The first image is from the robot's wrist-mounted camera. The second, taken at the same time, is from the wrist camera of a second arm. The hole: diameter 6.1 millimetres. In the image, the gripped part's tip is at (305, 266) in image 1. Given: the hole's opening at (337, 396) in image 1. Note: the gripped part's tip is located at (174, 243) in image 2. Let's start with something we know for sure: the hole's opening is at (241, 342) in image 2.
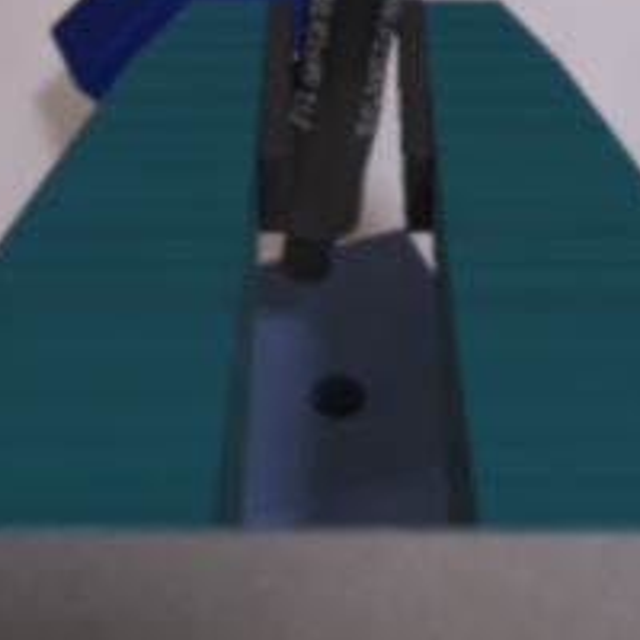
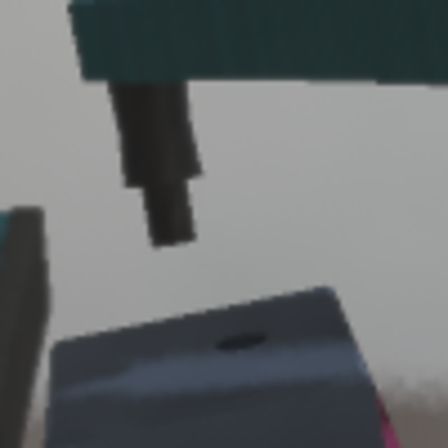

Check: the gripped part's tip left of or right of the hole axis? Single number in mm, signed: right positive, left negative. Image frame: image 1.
-3
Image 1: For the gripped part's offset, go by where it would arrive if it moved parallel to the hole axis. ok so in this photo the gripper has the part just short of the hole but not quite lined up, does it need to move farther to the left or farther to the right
farther to the right
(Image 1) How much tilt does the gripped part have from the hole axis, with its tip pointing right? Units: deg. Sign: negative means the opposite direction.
-9
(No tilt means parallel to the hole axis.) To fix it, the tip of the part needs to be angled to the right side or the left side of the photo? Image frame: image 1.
It needs to be angled to the right side.
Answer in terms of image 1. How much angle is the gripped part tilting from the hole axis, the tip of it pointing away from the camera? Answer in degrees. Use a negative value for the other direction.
-1
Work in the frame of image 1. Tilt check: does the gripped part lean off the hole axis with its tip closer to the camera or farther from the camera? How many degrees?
closer, 1 degree
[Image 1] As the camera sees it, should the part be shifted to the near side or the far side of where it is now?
the near side
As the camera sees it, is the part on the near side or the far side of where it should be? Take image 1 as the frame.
the far side
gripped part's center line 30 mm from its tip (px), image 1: (349, 16)
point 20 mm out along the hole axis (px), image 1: (336, 246)
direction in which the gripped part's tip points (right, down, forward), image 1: [-0.15, 0.87, 0.47]
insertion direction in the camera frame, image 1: [0.00, 0.87, 0.49]
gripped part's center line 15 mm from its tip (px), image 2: (152, 113)
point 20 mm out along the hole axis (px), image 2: (207, 176)
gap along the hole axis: 13 mm
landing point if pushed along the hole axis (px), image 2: (197, 354)
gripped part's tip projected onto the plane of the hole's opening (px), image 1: (307, 365)
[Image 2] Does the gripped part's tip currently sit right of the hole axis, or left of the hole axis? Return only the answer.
left
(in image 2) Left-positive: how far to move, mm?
-5 mm
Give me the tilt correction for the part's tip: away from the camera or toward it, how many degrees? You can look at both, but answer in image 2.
Away from the camera, 8°
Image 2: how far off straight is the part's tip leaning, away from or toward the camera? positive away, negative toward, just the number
-8°
